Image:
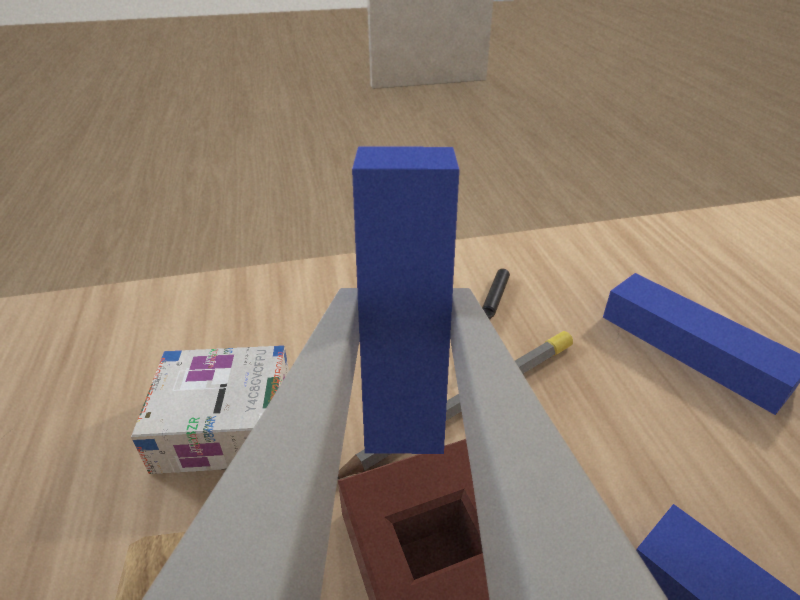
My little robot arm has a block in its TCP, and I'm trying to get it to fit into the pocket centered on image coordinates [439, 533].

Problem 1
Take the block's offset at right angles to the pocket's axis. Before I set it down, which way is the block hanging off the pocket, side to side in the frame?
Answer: Left
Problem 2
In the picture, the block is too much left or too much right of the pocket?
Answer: Too much left
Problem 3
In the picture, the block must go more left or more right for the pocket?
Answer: More right
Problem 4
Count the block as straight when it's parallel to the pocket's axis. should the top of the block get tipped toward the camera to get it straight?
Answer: yes
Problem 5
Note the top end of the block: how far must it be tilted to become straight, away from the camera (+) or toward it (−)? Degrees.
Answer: -8°
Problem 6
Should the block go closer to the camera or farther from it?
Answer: Closer
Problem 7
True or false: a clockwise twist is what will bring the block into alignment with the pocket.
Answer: False
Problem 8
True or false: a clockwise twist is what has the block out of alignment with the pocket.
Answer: True
